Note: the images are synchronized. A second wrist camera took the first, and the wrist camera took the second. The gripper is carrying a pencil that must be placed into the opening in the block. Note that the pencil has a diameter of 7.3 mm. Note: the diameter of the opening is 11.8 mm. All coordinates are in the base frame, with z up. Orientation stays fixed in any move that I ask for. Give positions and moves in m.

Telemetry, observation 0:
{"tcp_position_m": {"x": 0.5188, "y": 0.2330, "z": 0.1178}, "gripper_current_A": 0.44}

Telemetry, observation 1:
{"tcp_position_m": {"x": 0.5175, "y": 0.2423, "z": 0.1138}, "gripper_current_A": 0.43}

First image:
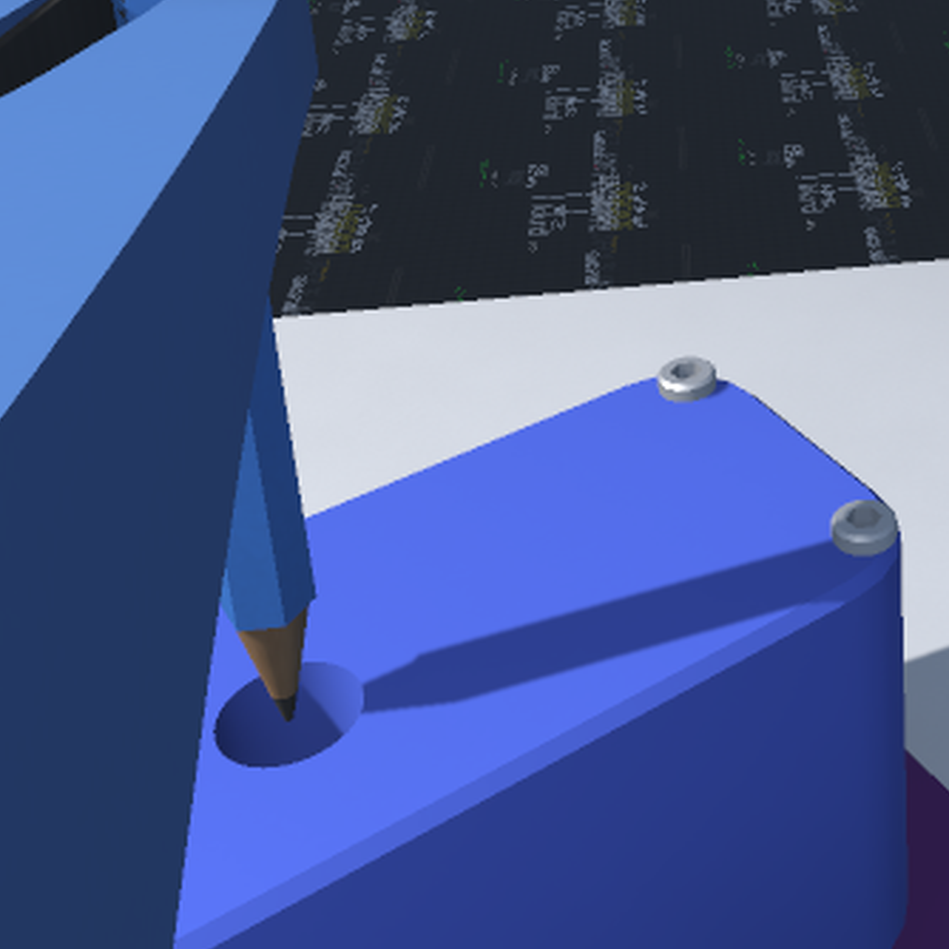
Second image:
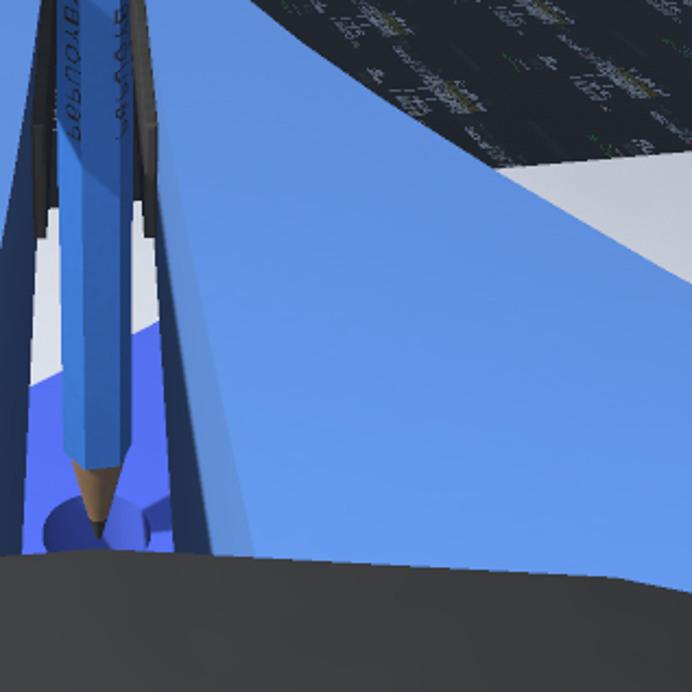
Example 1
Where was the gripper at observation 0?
{"x": 0.5188, "y": 0.2330, "z": 0.1178}

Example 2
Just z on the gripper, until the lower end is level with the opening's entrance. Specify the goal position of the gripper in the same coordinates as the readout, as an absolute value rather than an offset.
{"x": 0.5175, "y": 0.2423, "z": 0.1136}

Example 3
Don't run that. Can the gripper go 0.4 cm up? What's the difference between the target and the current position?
{"x": 0.0000, "y": 0.0000, "z": 0.0040}
